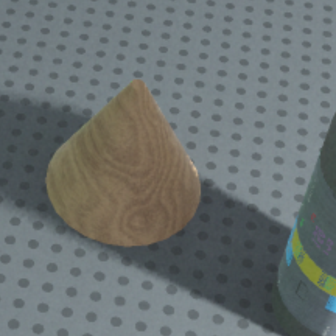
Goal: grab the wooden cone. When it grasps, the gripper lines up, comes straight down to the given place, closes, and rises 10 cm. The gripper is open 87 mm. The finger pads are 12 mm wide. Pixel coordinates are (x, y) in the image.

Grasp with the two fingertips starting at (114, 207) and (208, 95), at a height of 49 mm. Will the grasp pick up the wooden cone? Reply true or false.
false
